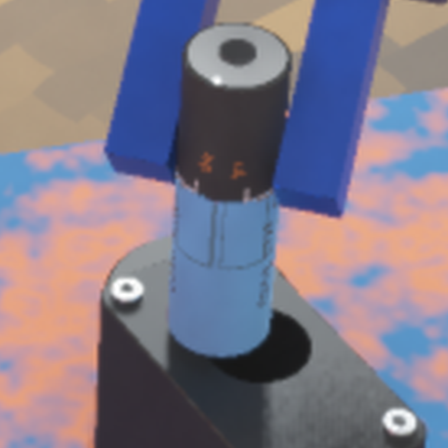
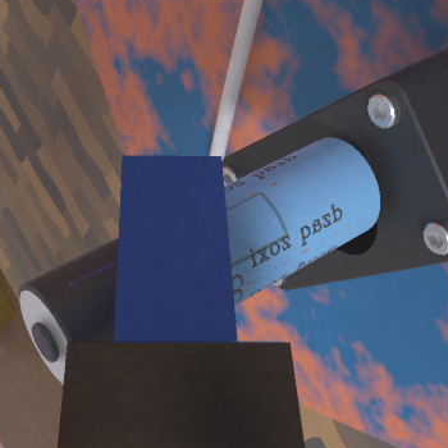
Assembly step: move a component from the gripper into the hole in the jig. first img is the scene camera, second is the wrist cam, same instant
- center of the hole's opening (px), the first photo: x=257, y=344
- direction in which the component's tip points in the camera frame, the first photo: [-0.02, 0.81, 0.58]
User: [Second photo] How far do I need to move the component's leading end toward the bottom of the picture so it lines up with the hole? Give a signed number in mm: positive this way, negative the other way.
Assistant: 3.9
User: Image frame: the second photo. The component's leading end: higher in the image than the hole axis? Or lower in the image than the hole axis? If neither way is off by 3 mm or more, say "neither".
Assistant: higher
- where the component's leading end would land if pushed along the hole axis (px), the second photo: x=351, y=180
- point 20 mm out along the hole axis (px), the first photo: x=263, y=272
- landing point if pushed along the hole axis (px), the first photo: x=217, y=329
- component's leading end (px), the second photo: x=343, y=185
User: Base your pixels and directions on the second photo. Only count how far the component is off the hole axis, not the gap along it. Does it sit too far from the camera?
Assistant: No.
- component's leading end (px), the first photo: x=218, y=321
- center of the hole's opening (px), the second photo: x=338, y=208
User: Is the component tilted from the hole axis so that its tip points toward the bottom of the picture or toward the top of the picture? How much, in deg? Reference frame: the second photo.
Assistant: 0°
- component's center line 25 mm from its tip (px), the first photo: x=224, y=230
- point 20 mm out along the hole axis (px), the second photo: x=269, y=246
